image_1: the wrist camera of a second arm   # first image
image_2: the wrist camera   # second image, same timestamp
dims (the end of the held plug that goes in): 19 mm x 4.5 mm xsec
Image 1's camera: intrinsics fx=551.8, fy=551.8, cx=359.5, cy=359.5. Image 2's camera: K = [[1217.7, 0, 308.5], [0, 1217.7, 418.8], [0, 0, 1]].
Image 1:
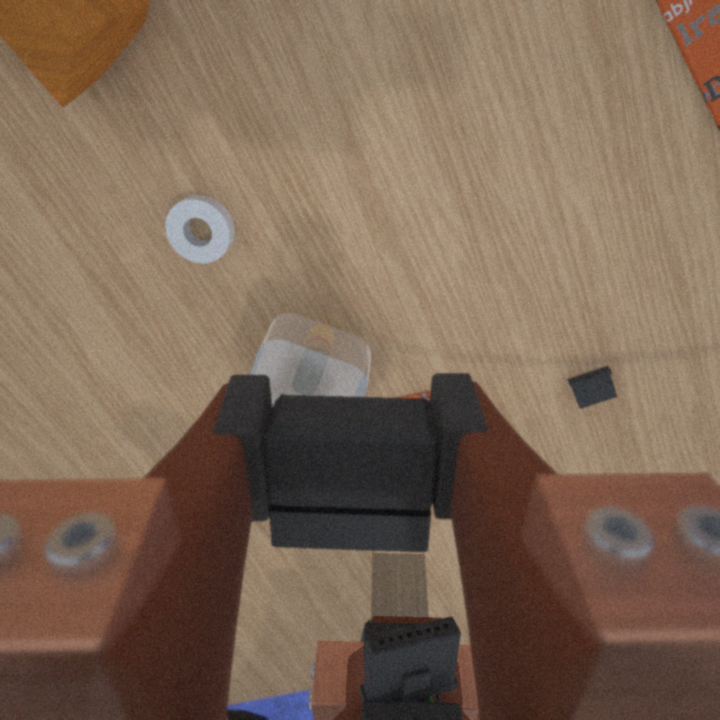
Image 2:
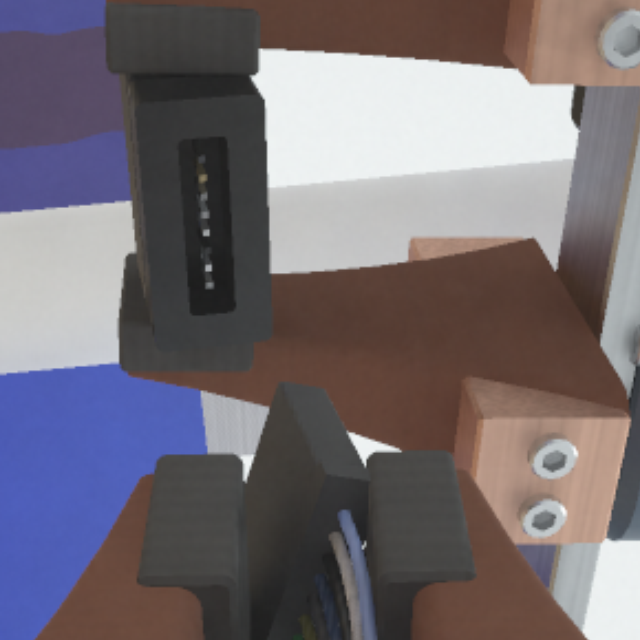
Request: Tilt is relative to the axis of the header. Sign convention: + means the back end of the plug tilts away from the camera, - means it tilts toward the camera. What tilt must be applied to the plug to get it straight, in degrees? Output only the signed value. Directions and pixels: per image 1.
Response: +2
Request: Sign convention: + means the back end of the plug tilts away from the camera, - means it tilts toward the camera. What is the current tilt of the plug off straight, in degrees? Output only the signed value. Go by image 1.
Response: -2
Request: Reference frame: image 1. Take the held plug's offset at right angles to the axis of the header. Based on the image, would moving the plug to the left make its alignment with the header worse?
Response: No
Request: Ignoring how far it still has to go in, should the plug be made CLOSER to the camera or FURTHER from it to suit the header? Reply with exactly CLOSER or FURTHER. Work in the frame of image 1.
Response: FURTHER
